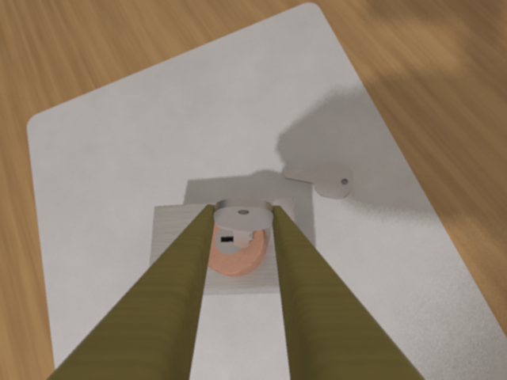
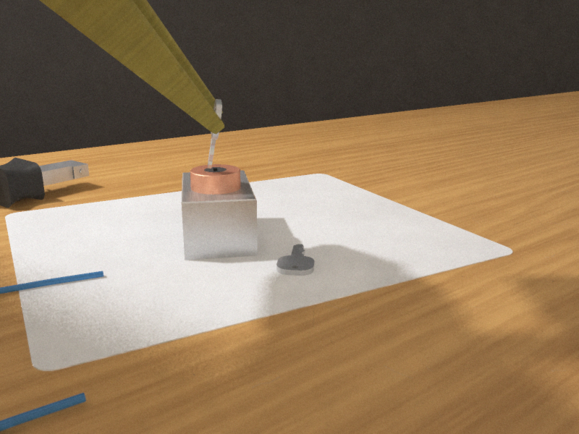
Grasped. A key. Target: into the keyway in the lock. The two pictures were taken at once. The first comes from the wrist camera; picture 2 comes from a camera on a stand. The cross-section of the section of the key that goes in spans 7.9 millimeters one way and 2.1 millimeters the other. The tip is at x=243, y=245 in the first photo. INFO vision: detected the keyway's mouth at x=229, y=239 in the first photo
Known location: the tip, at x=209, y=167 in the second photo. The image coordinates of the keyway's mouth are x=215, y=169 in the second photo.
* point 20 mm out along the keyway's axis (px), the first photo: x=217, y=229

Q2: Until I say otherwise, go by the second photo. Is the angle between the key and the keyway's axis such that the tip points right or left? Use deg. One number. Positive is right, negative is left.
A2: -10

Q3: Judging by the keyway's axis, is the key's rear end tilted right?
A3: yes
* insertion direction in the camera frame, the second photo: [0.00, 0.95, 0.31]

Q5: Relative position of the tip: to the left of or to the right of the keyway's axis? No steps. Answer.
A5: left

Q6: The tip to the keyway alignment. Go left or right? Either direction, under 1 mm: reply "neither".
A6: right
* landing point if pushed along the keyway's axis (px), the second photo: x=209, y=172
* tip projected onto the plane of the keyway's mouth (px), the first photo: x=244, y=246

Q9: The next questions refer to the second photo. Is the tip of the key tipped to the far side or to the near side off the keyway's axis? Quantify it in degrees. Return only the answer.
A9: 12° to the far side

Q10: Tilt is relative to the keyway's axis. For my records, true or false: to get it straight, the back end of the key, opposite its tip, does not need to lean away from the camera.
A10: False
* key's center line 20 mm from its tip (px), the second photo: x=213, y=136
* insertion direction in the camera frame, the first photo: [0.17, 0.33, 0.93]
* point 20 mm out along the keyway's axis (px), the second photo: x=214, y=137
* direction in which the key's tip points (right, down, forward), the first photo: [-0.04, 0.48, 0.88]
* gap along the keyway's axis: 3.2 mm

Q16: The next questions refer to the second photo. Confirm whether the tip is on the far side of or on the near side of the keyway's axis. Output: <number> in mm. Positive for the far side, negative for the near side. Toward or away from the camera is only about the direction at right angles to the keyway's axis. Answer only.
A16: -7.1

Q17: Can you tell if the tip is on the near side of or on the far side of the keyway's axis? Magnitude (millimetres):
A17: 7.1 mm to the near side
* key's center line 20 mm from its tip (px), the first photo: x=243, y=227

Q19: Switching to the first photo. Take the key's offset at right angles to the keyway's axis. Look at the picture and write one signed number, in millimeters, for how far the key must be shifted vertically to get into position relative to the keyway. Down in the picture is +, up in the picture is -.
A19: -3.6 mm

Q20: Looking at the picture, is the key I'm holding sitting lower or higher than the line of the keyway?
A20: lower
